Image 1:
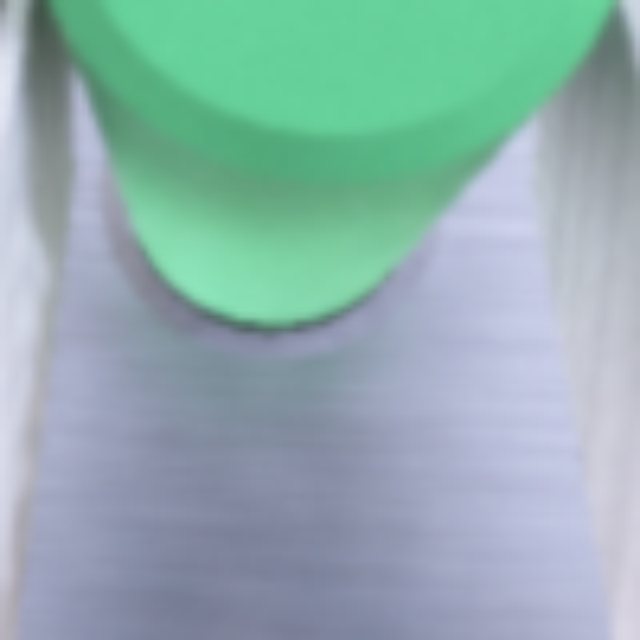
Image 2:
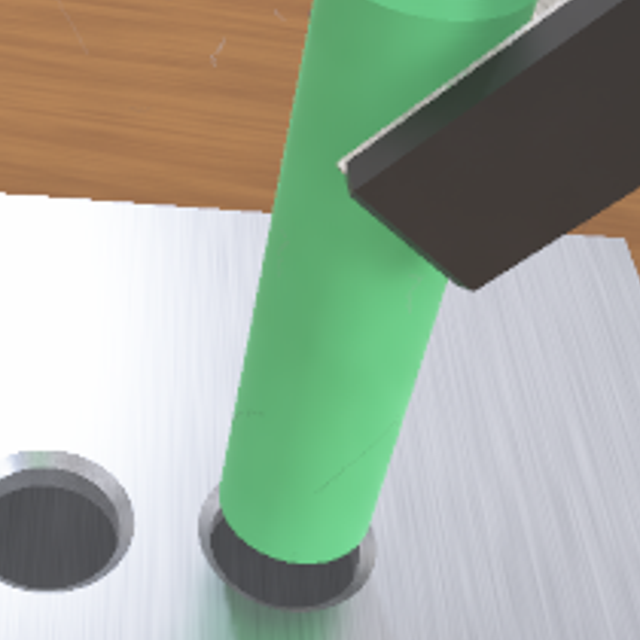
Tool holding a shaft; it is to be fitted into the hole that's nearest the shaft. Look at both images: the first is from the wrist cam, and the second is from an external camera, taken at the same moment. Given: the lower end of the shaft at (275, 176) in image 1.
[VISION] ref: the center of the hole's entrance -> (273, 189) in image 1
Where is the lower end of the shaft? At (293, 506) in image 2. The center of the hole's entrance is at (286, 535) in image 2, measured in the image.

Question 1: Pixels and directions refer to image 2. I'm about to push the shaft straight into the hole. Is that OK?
Yes. It's lined up and straight, so guide it straight in.

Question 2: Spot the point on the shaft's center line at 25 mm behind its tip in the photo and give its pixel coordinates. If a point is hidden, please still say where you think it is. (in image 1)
(284, 129)

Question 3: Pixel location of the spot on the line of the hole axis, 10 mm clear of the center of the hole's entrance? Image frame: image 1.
(276, 173)

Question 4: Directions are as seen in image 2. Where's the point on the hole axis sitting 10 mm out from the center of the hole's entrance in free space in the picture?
(297, 492)

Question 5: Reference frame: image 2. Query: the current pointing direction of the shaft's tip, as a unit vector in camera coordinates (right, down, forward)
[-0.04, 0.73, 0.68]

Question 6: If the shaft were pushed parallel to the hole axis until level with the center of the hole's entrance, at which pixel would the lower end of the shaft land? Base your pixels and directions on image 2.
(285, 535)

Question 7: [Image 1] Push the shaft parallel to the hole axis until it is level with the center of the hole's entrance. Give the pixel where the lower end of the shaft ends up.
(273, 187)
